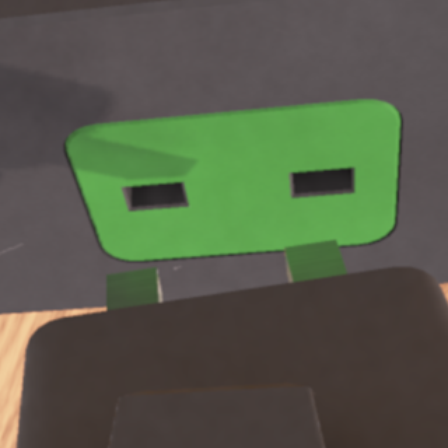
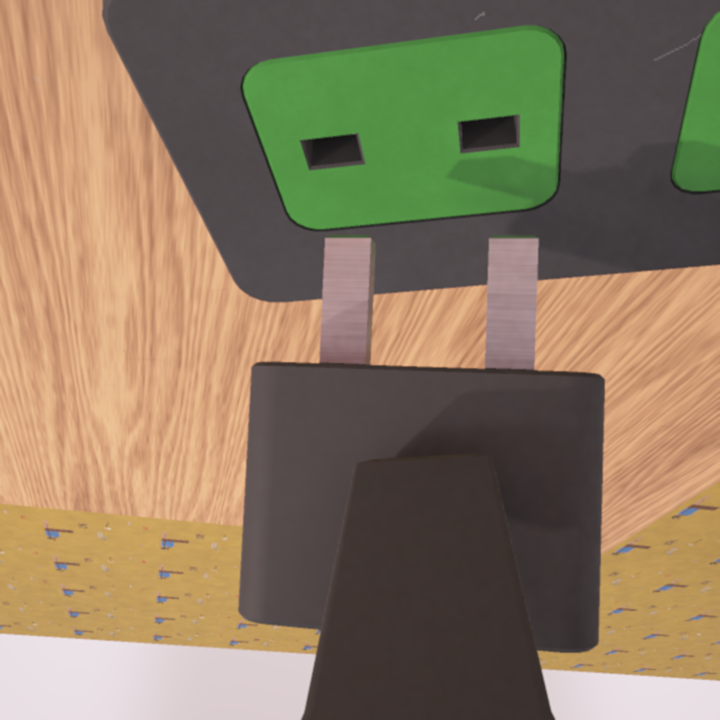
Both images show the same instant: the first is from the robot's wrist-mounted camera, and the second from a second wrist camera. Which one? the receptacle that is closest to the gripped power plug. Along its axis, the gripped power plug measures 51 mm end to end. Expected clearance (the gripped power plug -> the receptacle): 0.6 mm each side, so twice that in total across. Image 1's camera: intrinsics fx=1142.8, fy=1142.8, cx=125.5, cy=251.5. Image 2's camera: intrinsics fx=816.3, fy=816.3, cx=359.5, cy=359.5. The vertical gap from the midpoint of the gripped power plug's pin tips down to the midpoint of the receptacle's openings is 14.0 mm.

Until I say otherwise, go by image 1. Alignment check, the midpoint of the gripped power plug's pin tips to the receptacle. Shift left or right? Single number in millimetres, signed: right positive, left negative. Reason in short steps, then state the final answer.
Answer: Tip at (221, 268), receptacle at (238, 190)
Gap along the axis ≈ 14.0 mm
Pushed straight in, it lands at (218, 174)
Its miss has a component of 18.6 px left
Scale that way ≈ 7.67 px/mm
Offset = 18.6 / 7.67 = 2.4 mm
Answer: 2.4
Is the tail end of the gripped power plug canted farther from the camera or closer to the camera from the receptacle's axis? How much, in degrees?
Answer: 27 degrees closer
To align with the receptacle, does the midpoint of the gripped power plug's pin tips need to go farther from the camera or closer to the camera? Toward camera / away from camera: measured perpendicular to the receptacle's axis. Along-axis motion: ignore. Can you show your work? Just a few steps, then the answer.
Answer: Image 1: tip at (221, 268), receptacle at (238, 190)
Image 2: tip at (430, 237), receptacle at (410, 143)
Let g be the gap along the axis, d the offset away from image 1's camera, and s the offset to the right in image 1
s ≈ -2.4 mm
In image 1 it looks 9.6 mm out along the axis: 0.83 g + 0.56 d + 0.01 s = 9.6
In image 2 it looks 12.4 mm out along the axis: 0.7 g - 0.72 d + 0.02 s = 12.4
Solving: g = 14.0 mm, d = -3.6 mm
Answer: Farther
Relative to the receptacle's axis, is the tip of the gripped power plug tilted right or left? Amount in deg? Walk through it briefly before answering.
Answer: Tip at (221, 268)
20 mm back along its center line: (238, 368)
If it were straight, that would be at (226, 419)
The difference has a component of 13.4 px right
At about 9.01 px/mm, that's 13.4 / 9.01 = 1.5 mm
Its tail end leans asin(1.5 / 20) = 4° that way, so its tip points left
Answer: 4 degrees left
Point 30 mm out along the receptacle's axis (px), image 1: (247, 399)
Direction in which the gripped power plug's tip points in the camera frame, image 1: [-0.02, -0.53, 0.85]
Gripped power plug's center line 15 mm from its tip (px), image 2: (426, 348)
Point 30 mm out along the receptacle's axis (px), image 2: (413, 321)
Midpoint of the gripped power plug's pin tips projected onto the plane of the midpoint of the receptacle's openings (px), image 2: (428, 161)
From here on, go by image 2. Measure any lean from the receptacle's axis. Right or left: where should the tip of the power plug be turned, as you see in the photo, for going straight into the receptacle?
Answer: left
